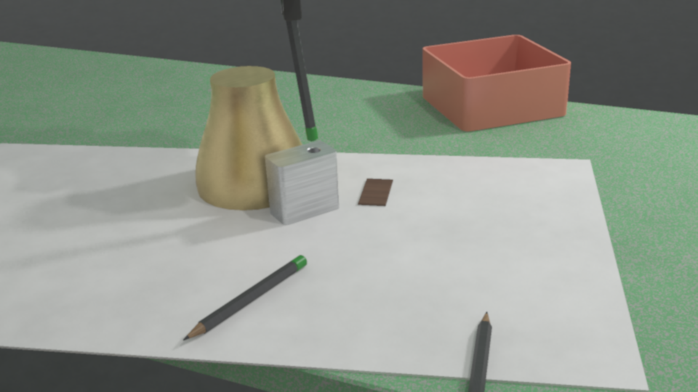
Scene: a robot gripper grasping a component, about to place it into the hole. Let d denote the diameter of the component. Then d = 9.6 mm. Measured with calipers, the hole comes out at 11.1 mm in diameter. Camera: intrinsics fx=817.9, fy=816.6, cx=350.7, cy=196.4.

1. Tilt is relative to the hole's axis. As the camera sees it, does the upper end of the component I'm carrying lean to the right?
No
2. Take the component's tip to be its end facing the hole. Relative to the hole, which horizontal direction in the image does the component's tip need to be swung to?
Left
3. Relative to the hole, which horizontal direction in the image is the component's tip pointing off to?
Right
